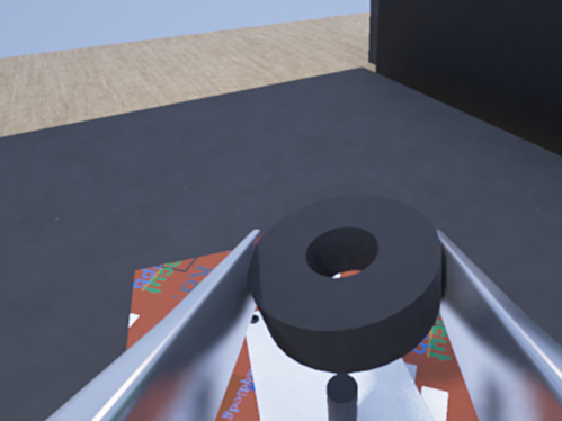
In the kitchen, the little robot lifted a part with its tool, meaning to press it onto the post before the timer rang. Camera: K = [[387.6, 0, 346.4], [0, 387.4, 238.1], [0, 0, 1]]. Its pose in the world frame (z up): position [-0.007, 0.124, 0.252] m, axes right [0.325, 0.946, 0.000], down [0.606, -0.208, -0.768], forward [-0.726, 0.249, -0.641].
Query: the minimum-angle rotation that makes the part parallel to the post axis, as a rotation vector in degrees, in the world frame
[-8, 3, 0]
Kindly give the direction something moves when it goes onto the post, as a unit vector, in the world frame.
[0.00, 0.00, -1.00]
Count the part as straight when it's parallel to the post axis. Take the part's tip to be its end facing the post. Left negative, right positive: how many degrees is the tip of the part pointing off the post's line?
9°
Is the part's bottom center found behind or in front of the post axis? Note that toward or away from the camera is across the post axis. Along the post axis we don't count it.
behind
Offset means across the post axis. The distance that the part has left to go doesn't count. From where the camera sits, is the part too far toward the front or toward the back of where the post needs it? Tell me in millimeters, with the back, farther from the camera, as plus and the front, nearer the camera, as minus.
+3.0 mm
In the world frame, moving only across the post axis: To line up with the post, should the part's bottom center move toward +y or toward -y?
-y
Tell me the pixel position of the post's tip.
[342, 387]
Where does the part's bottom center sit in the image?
[351, 294]
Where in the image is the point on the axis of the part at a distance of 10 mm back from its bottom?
[345, 268]
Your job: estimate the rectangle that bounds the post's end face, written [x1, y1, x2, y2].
[326, 373, 358, 403]
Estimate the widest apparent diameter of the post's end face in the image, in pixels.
32
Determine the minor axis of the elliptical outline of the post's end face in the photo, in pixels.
30
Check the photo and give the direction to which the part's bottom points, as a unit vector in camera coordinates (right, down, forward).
[0.15, 0.76, 0.64]
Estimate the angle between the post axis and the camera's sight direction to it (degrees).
29
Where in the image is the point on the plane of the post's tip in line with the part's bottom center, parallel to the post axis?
[350, 379]
